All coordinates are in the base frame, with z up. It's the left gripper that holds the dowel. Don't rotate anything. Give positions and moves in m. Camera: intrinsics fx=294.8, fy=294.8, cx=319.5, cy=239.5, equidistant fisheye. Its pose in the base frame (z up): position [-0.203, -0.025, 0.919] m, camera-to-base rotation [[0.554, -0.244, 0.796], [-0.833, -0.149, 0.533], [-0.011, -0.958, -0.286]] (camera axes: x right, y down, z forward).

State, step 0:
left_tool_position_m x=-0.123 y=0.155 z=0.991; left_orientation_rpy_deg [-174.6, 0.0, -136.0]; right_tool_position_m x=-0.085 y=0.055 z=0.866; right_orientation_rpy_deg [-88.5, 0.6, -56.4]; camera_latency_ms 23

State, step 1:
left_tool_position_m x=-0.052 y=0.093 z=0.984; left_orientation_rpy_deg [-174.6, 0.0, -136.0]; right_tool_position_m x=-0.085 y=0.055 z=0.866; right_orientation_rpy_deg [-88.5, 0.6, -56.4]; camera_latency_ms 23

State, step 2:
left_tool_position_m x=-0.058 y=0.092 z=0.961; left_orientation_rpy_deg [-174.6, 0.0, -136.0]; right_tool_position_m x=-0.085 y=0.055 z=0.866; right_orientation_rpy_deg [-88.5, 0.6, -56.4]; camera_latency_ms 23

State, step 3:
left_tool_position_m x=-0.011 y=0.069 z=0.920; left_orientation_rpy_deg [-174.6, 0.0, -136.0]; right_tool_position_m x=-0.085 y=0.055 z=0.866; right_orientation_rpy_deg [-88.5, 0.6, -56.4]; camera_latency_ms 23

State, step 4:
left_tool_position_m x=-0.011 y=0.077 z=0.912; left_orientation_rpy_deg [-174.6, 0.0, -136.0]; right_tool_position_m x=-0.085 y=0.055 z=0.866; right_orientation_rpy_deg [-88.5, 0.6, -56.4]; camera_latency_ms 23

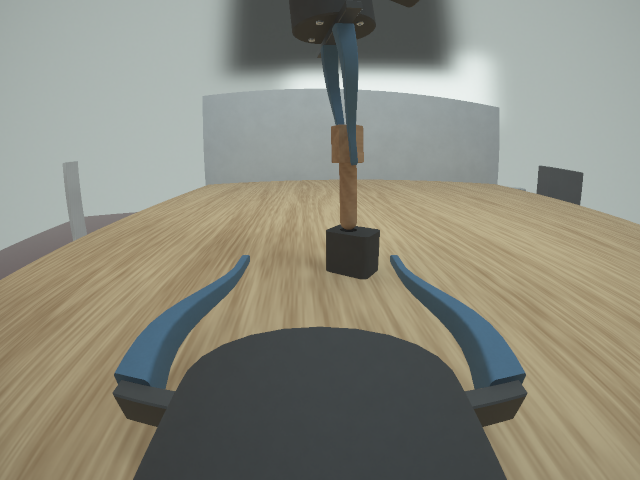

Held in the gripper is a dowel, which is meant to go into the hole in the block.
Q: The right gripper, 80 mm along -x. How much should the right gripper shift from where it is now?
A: x=-0.080 y=0.000 z=0.000
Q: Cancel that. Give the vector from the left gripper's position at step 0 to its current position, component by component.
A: x=0.112 y=-0.078 z=-0.079
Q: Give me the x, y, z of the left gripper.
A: x=-0.011 y=0.077 z=0.912
